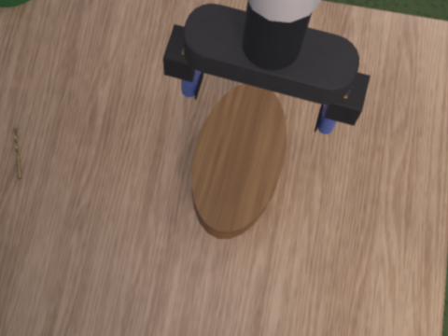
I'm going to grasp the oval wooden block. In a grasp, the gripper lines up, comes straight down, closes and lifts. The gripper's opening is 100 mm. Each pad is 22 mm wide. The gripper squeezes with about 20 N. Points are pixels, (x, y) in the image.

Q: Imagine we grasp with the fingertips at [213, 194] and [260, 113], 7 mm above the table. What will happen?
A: A finger hits the oval wooden block on the way in.
